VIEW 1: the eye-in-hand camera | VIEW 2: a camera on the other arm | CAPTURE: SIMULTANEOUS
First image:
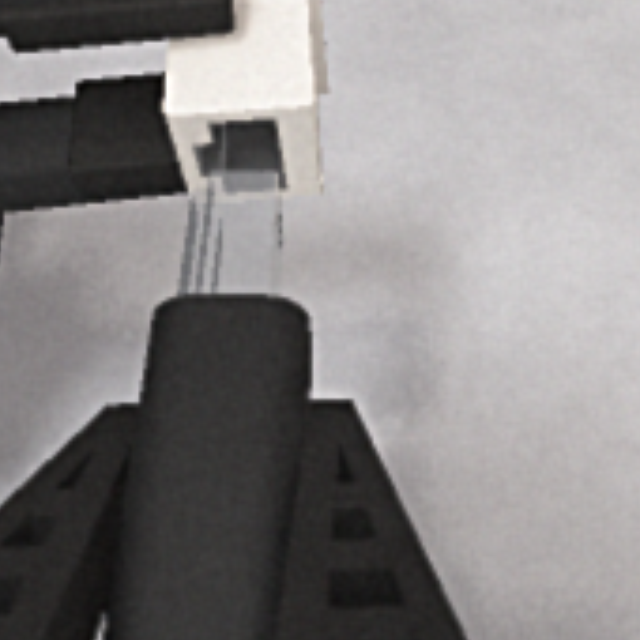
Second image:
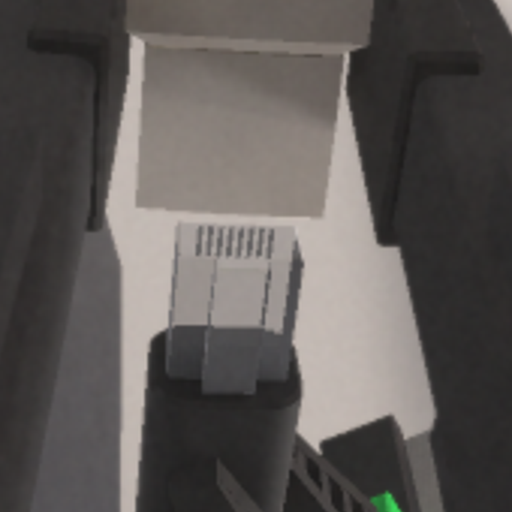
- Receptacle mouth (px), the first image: (249, 157)
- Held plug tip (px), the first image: (248, 204)
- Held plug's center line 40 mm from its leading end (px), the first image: (209, 611)
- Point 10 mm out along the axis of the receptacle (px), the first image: (250, 230)
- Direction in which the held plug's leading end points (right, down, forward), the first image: [-0.03, -0.82, 0.58]
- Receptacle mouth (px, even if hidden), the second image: (228, 171)
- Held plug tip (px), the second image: (239, 239)
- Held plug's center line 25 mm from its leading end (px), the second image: (216, 434)
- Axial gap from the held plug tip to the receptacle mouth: 7.8 mm
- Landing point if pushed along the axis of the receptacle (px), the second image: (246, 172)
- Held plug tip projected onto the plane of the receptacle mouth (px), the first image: (248, 147)
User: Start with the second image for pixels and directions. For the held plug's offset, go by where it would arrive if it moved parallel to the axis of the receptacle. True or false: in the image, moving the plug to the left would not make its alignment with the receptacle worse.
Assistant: True
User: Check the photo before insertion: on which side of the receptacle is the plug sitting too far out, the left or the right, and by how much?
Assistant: The right, 1.6 mm
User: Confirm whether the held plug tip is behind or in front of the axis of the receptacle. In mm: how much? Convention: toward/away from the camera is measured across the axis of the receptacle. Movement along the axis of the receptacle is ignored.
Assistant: Behind, 0.2 mm
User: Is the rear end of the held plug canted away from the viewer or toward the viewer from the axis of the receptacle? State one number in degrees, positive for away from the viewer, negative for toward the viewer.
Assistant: -5
